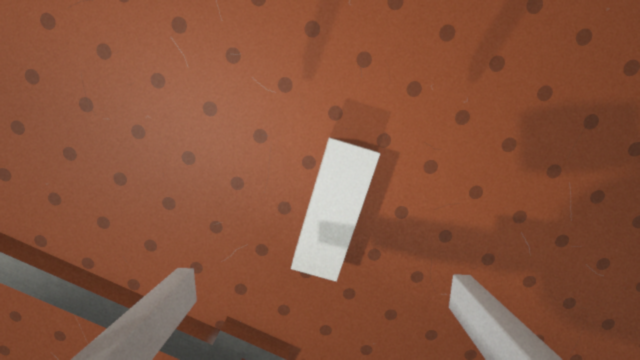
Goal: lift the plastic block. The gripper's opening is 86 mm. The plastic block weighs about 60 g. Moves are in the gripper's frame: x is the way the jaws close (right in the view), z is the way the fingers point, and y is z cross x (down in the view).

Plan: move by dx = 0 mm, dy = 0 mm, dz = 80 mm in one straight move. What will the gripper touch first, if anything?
Nothing

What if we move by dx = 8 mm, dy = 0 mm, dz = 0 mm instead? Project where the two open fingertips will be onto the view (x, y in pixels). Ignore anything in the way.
[218, 285] and [474, 292]

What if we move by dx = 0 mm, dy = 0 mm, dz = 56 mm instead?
[247, 223] and [400, 226]

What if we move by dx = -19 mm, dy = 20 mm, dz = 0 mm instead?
[147, 333] and [389, 340]
